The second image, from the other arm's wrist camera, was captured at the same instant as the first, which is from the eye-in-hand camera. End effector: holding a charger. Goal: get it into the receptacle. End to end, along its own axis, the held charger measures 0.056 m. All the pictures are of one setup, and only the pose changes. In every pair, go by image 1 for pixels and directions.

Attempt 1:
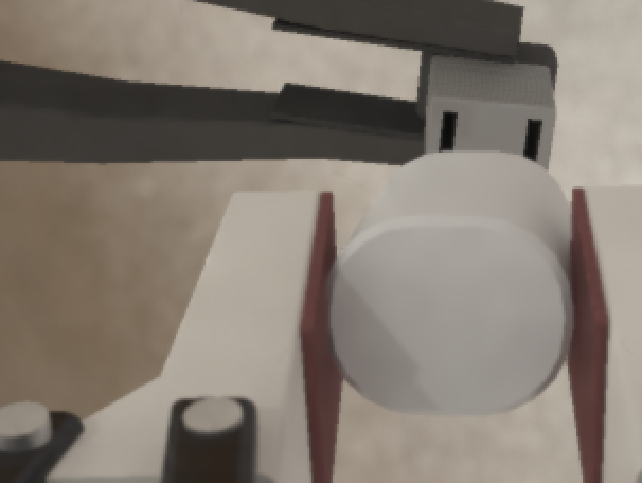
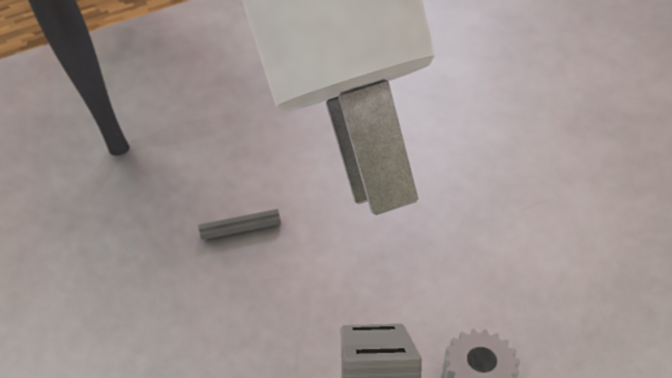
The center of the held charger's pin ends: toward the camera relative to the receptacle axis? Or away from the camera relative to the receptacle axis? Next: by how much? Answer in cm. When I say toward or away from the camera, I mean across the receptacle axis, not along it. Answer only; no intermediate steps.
Away, 0.1 cm
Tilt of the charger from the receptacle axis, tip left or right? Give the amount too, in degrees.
Right, 4°
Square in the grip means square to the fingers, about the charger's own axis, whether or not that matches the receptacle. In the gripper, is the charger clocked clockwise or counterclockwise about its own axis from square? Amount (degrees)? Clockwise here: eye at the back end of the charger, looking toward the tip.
Clockwise, 1°
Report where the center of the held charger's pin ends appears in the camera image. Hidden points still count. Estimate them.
(480, 206)

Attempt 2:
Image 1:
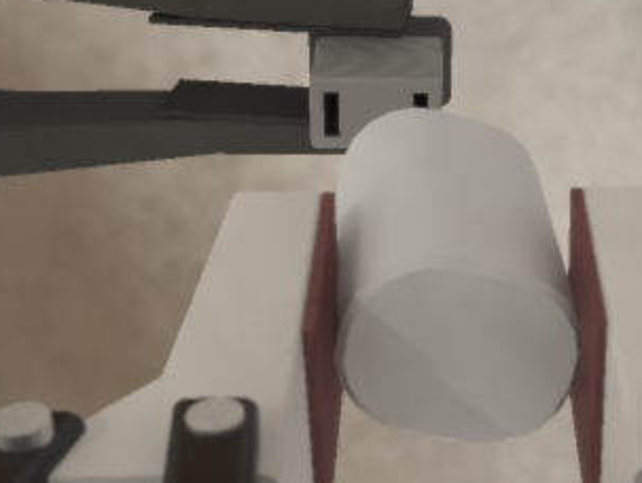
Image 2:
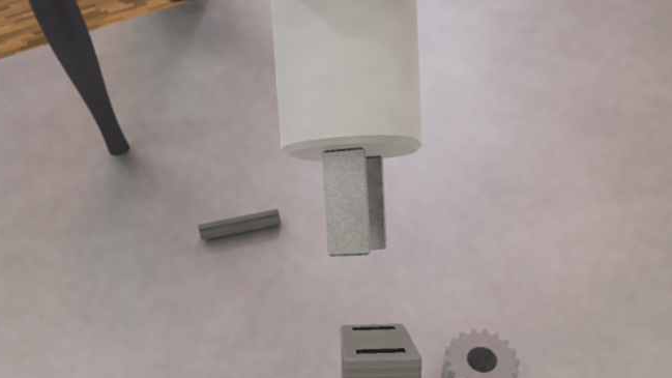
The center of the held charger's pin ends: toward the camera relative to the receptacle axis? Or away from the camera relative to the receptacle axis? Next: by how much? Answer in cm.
Toward, 0.2 cm
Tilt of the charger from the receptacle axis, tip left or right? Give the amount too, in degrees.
Left, 3°
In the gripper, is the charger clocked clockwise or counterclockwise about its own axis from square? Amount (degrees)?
Clockwise, 18°
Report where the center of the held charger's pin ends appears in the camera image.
(430, 139)
